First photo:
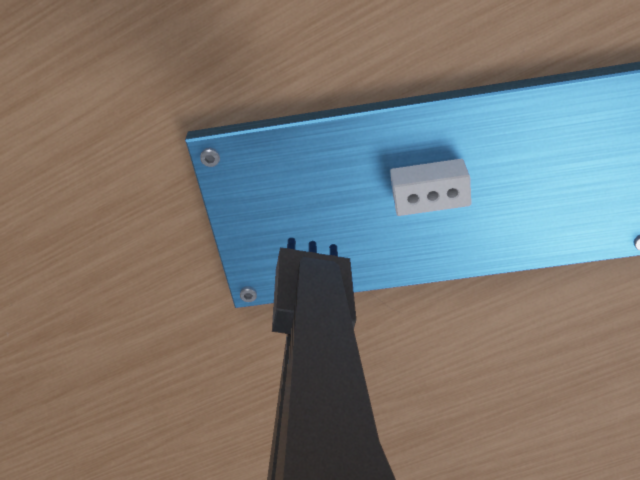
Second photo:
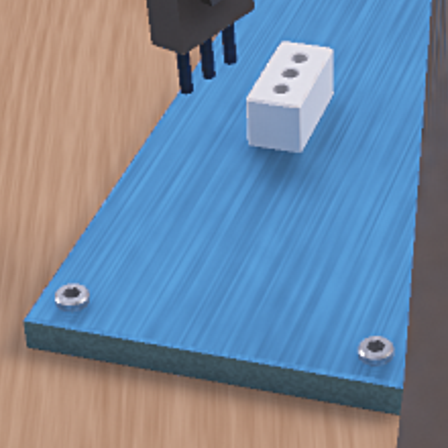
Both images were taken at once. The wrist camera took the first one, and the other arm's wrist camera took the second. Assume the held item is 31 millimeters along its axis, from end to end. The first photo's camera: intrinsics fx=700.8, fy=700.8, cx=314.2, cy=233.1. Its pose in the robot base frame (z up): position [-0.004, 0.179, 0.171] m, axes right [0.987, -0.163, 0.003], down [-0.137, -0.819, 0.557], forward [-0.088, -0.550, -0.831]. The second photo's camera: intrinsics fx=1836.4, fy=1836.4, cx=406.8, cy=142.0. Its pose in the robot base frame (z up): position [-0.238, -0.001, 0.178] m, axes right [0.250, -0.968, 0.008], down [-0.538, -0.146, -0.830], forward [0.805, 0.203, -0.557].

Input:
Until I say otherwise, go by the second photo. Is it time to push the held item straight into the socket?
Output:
No. Swing the held item's rear end 2° to the right, pivoting on its leading end. Roll it 20° anticlockwise, as seen from its rear end. Shift the held item 12.8 mm to the right and 28.4 mm further from the camera. Then slide it straight in.
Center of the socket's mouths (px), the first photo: (432, 196)
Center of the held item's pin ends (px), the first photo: (312, 244)
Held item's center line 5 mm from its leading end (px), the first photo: (312, 255)
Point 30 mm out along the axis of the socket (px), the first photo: (452, 265)
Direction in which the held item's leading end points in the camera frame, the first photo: [-0.01, -0.52, 0.86]
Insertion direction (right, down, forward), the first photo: [0.00, -0.56, 0.83]
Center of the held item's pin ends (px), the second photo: (209, 75)
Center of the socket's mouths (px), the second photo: (290, 72)
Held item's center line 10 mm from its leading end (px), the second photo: (202, 16)
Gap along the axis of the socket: 17.5 mm
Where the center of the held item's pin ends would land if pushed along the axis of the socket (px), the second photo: (215, 172)
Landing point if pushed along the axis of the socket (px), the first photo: (312, 205)
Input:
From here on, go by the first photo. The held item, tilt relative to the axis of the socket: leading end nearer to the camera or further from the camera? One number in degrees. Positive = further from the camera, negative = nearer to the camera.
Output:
3
